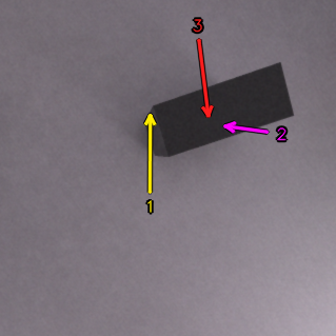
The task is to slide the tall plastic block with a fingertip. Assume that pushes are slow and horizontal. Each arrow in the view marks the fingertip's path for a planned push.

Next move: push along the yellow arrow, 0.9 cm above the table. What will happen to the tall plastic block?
It slides, and turns clockwise by about 40° (seen from above).
